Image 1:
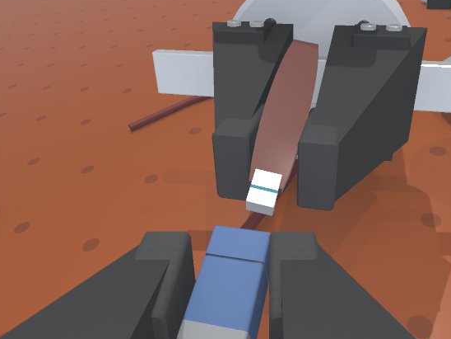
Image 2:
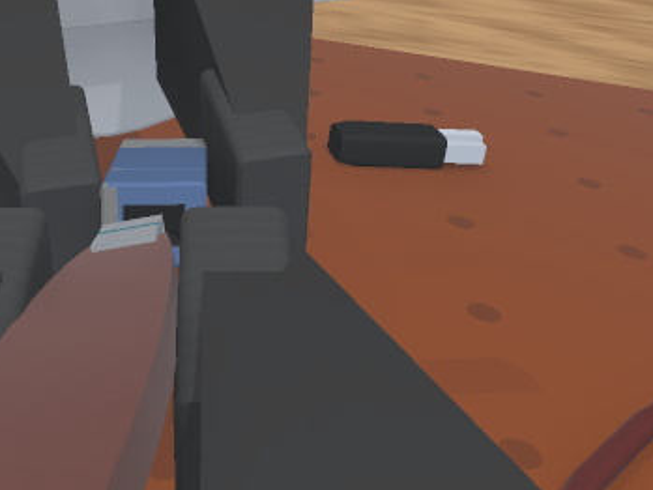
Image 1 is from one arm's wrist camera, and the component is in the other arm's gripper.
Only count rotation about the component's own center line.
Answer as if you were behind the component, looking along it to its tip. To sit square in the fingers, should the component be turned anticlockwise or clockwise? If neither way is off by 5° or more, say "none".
Clockwise
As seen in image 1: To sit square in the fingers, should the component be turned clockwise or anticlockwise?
Anticlockwise
